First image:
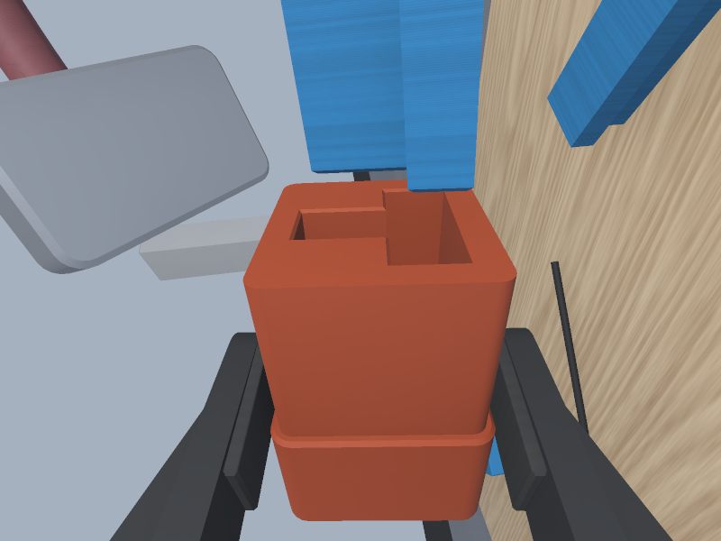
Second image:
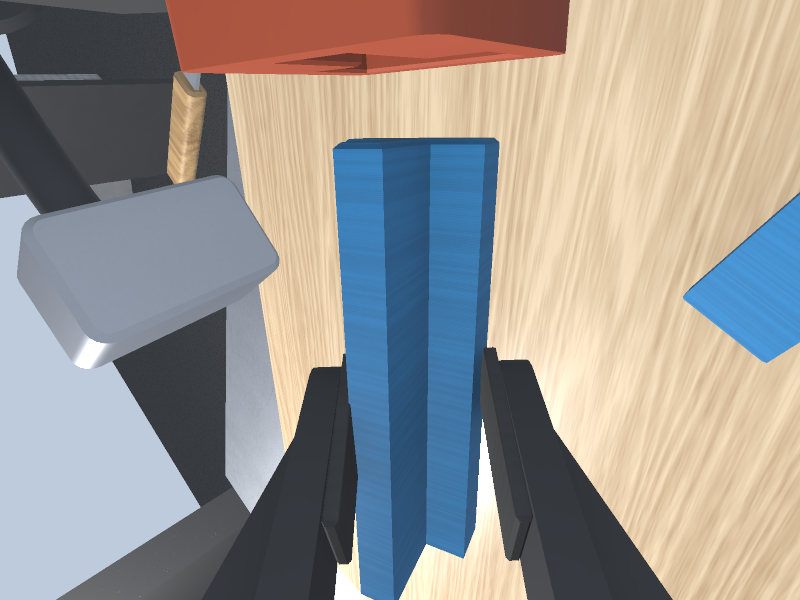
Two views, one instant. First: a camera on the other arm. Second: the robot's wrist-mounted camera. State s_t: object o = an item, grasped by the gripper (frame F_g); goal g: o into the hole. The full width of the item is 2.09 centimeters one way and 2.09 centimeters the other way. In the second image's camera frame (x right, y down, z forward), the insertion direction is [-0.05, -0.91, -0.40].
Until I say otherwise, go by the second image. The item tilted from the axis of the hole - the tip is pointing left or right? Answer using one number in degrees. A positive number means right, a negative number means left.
2
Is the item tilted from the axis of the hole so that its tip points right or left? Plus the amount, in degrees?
2° right
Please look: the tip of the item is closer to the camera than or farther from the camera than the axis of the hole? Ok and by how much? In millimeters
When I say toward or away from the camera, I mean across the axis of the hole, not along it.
1.9 mm farther
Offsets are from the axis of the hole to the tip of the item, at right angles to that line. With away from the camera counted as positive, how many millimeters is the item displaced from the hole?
1.9 mm
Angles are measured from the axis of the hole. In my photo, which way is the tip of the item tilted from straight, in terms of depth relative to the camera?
Away from the camera
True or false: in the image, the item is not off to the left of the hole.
True
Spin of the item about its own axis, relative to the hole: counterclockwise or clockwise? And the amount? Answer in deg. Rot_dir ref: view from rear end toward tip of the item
9° clockwise
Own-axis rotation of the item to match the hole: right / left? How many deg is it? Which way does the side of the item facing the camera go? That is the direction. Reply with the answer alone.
9° left
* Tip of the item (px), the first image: (390, 164)
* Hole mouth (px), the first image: (376, 221)
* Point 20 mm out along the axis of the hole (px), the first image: (372, 74)
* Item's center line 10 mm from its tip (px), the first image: (385, 86)
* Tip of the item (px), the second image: (398, 139)
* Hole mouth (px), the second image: (384, 62)
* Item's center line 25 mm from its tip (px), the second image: (400, 319)
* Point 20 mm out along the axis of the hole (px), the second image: (394, 230)
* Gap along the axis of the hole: 8.7 mm
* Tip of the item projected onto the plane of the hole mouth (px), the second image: (394, 63)
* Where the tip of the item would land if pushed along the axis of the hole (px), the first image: (390, 220)
